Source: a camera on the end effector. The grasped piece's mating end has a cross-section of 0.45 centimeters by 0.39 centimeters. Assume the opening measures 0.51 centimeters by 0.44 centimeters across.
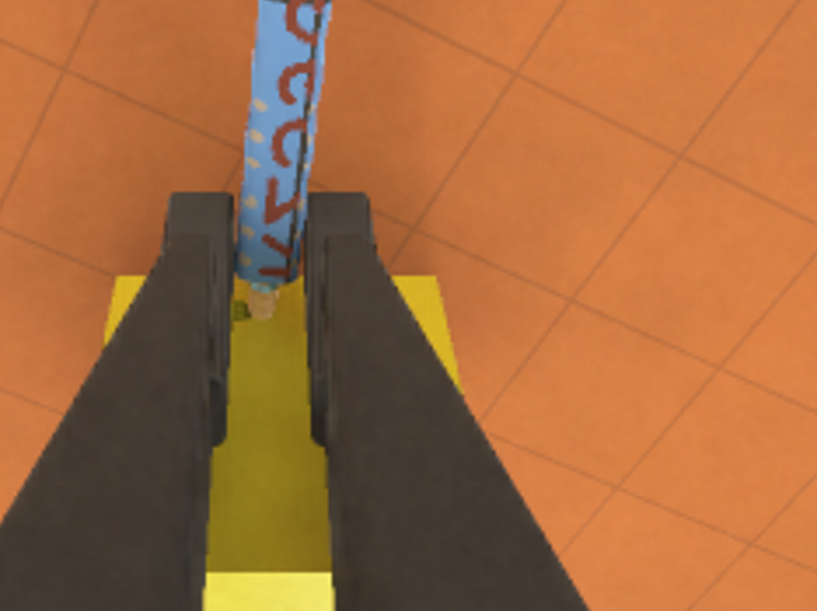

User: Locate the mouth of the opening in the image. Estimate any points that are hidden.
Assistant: (238, 311)
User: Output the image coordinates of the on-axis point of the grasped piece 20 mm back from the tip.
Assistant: (274, 189)
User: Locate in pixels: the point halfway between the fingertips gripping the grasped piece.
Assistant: (268, 222)
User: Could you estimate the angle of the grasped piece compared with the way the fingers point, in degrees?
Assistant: 90.1
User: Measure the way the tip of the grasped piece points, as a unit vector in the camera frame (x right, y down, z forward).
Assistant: [-0.09, 0.89, 0.45]
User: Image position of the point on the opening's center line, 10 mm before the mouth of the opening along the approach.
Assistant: (237, 250)
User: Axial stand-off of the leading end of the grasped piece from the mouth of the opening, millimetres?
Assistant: 0 mm
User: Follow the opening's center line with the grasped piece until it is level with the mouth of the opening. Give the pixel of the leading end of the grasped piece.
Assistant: (260, 315)
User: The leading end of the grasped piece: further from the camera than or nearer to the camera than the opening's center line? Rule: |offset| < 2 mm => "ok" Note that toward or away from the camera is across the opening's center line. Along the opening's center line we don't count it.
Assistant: ok
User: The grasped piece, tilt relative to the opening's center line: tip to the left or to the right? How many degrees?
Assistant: 5.3° left
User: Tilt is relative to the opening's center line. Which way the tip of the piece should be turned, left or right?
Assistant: It should be turned to the right.
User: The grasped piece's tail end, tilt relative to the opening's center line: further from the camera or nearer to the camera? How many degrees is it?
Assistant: 0.0°
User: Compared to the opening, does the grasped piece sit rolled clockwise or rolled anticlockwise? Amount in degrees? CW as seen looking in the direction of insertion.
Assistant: Can't tell exactly from this view: somewhere between 40.0° clockwise and 5.0° anticlockwise. A closer look or another angle would help.
